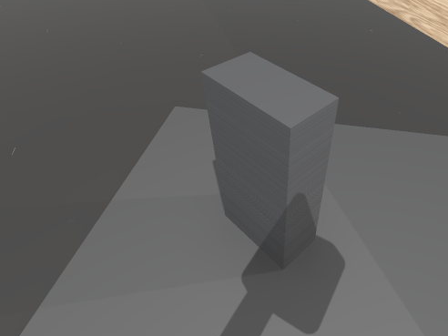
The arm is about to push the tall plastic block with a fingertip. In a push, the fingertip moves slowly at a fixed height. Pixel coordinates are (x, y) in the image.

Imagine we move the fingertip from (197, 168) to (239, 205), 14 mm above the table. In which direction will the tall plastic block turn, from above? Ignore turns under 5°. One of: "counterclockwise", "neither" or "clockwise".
counterclockwise
